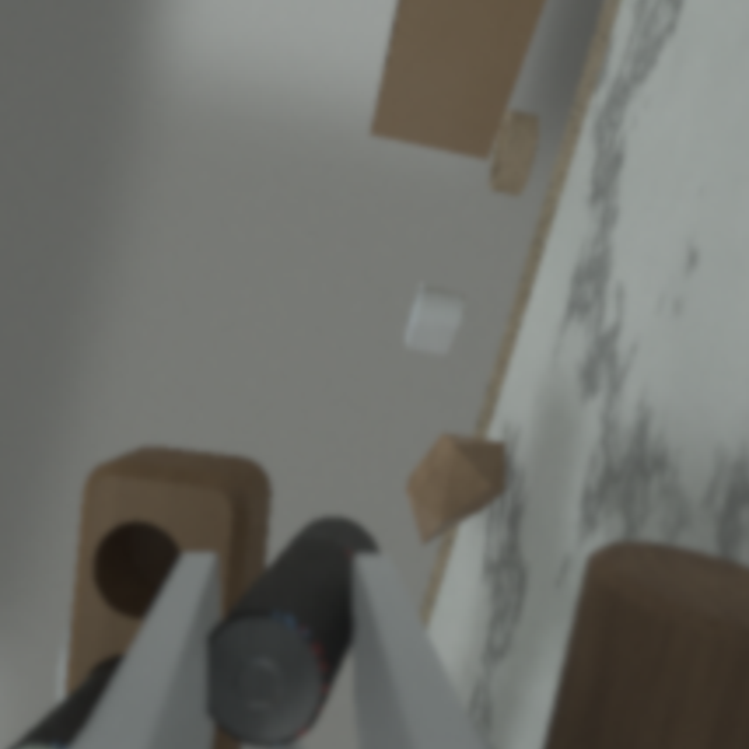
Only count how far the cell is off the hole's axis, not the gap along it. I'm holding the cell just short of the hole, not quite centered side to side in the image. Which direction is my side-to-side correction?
Leftward.

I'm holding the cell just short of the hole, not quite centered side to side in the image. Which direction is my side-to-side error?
Rightward.

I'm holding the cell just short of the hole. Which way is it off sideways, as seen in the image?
Right.

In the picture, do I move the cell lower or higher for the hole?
Move it lower in the picture.

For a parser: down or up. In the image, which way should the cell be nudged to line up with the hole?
down
